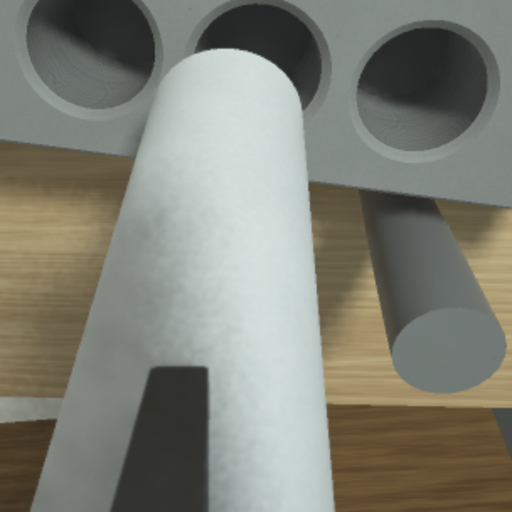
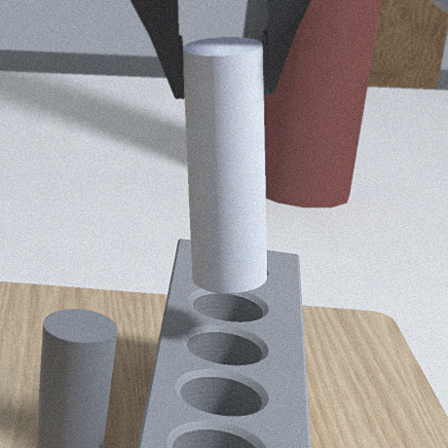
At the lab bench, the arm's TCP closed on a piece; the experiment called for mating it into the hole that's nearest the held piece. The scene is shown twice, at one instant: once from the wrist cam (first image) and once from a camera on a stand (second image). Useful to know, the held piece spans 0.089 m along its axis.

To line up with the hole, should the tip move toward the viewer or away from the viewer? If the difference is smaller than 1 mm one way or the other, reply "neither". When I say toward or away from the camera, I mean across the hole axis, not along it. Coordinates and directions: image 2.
Toward
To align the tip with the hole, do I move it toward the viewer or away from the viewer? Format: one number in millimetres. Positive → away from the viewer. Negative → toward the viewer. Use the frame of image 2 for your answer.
-4.7
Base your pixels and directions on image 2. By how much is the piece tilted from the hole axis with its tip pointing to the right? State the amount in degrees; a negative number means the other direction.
9
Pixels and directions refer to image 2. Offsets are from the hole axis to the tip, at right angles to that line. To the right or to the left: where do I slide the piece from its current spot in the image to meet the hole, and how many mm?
To the right, 1.7 mm
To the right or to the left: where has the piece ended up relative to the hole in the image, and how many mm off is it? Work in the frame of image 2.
To the left, 1.7 mm
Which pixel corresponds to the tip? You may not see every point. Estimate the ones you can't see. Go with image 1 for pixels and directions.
(227, 116)
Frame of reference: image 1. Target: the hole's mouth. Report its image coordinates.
(256, 72)
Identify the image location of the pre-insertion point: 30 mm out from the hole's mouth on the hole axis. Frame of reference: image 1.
(253, 122)
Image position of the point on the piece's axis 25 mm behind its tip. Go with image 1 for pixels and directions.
(218, 196)
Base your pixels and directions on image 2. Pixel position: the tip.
(229, 279)
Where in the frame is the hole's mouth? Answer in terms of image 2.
(225, 344)
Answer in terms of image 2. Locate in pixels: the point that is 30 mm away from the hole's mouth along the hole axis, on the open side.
(235, 271)
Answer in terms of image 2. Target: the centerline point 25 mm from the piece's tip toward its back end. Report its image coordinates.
(227, 217)
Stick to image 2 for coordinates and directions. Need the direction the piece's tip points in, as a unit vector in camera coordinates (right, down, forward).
[0.08, 0.94, 0.34]
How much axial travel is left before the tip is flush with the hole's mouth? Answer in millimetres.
24.5 mm
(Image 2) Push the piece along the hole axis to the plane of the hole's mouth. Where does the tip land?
(221, 338)
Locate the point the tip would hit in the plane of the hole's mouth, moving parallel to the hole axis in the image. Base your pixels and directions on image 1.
(234, 76)
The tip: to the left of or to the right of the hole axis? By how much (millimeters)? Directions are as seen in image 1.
4.7 mm left
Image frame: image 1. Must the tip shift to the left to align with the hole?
No
